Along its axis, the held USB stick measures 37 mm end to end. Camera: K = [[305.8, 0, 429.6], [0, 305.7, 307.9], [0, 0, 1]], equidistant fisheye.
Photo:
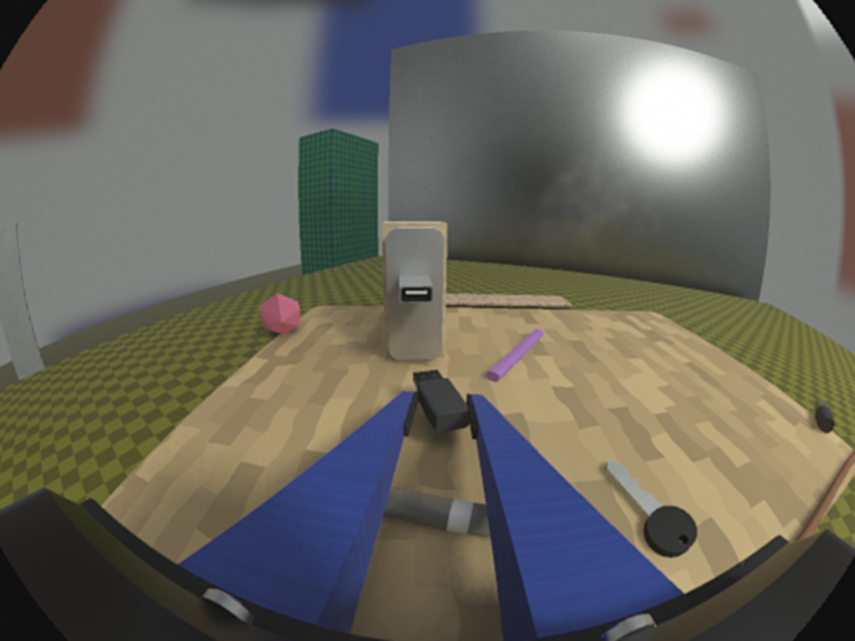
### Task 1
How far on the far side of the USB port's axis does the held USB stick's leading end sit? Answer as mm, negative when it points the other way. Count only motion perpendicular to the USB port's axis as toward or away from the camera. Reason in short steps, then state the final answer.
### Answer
Tip at [425, 374], USB port at [416, 294]
Gap along the axis ≈ 14.8 mm
Pushed straight in, it lands at [422, 360]
Its miss has a component of 66.0 px away from the camera
Scale that way ≈ 1.93 px/mm
Offset = 66.0 / 1.93 = 34.2 mm
=> 34.2
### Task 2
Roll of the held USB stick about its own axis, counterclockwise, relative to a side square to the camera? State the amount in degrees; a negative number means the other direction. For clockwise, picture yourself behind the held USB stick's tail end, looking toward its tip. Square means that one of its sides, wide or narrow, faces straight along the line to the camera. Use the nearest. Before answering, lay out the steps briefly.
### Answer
Across its tip, its midline runs from [412, 376] to [437, 373]
Square to the camera, that would run from [413, 381] to [436, 368]
So it's rolled about 27° clockwise
=> -27
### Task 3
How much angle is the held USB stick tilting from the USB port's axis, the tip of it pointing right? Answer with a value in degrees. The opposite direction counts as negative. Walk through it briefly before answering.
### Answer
Tip at [425, 374]
30 mm back along its center line: [447, 412]
If it were straight, that would be at [431, 413]
The difference has a component of 16.0 px right
At about 2.67 px/mm, that's 16.0 / 2.67 = 6.0 mm
Its tail end leans asin(6.0 / 30) = 12° that way, so its tip points left
=> -12
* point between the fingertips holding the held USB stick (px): [442, 397]
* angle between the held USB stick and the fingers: 25 deg
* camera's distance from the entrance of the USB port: 14.2 cm
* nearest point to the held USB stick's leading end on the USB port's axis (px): [418, 303]
